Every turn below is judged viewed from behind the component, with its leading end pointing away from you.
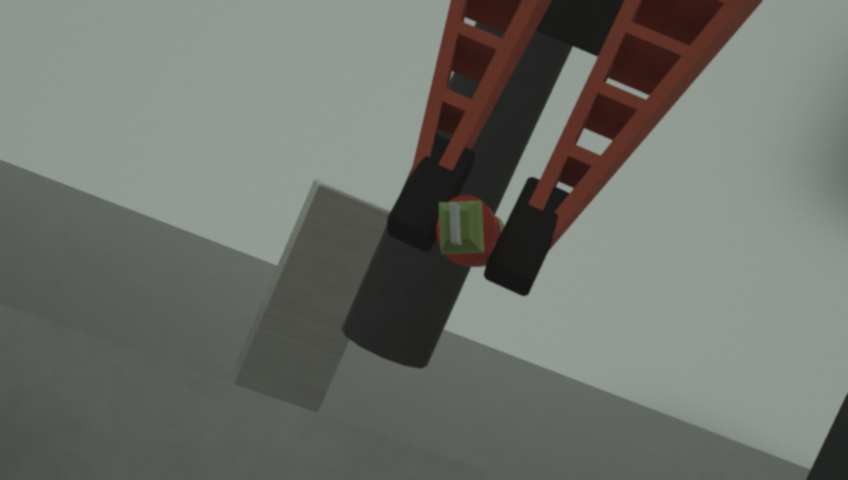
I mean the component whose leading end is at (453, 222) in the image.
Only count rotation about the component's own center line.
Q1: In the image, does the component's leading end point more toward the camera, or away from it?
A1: Toward
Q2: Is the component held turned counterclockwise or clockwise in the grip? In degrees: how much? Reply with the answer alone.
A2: Clockwise, 27°
